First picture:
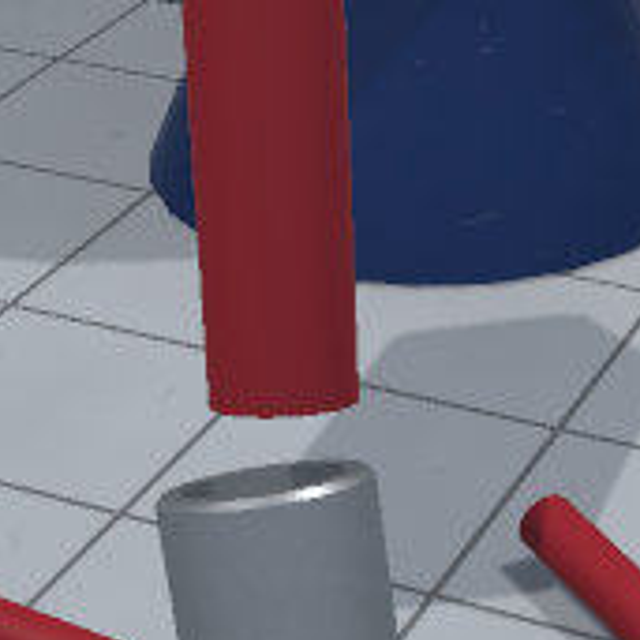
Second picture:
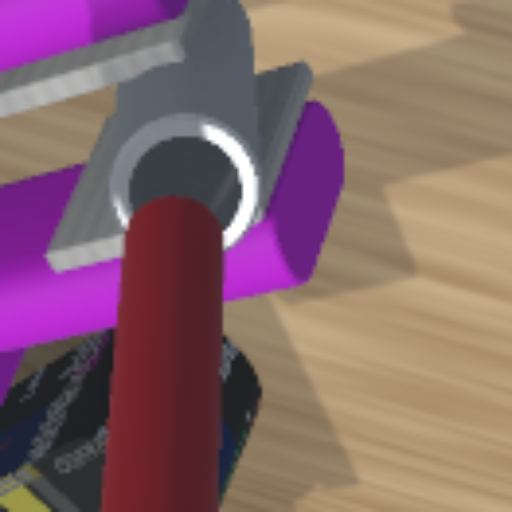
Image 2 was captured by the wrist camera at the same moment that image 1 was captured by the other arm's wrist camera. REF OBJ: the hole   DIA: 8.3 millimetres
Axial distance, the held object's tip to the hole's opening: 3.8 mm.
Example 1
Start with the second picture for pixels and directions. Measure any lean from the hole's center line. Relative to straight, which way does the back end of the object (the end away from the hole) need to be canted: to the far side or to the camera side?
Camera side

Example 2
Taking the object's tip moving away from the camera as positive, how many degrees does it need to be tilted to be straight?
7°

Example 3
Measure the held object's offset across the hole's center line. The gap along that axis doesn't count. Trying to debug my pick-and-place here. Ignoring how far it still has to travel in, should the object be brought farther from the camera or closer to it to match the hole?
Closer
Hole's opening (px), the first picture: [263, 480]
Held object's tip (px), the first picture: [283, 402]
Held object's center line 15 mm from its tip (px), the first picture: [266, 69]
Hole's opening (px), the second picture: [185, 192]
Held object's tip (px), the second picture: [174, 242]
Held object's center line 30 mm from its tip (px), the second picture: [160, 492]
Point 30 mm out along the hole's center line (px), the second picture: [184, 381]
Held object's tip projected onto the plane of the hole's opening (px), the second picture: [174, 221]
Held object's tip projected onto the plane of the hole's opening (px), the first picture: [295, 480]
